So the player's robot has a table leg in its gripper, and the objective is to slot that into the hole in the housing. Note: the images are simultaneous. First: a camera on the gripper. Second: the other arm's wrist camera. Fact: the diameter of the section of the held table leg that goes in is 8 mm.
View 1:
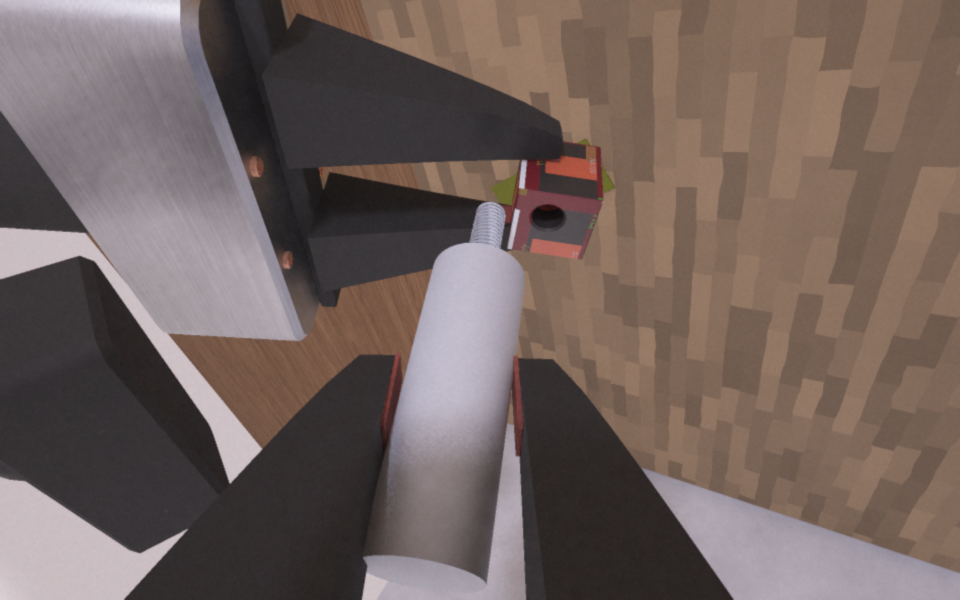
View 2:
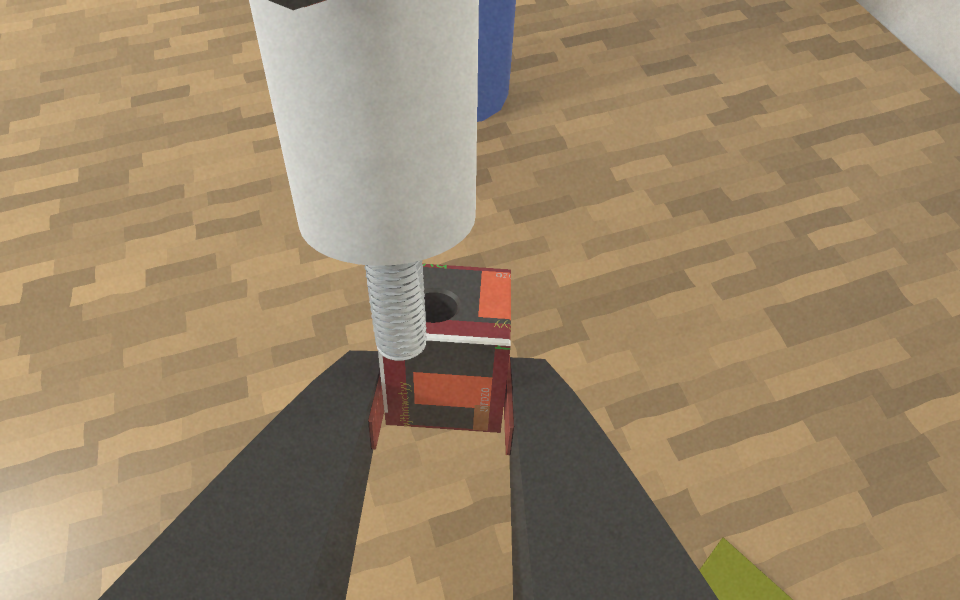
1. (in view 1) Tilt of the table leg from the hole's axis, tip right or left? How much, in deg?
Right, 2 deg
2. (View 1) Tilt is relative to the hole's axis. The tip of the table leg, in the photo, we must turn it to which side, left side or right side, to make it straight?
left
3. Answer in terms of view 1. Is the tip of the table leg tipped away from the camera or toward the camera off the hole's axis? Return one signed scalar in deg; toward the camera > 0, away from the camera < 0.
-1
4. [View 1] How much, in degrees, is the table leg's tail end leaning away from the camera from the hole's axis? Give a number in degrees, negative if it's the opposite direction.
-1
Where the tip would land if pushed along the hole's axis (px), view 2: [403, 364]
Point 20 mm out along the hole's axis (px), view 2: [432, 208]
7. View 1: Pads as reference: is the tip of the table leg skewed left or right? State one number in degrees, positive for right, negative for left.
+7
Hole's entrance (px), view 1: [547, 218]
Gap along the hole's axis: 4.7 mm
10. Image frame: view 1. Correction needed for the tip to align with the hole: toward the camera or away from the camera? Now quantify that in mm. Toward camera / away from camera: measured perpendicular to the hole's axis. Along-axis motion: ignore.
Away, 4.4 mm
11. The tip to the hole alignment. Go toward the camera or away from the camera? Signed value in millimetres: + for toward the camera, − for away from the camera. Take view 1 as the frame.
-4.4
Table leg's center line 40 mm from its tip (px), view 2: [375, 78]
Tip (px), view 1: [491, 212]
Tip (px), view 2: [401, 343]
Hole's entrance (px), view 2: [433, 304]
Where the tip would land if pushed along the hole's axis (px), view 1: [492, 201]
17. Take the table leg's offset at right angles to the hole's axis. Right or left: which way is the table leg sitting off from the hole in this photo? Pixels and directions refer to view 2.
left
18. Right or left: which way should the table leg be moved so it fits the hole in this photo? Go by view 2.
right
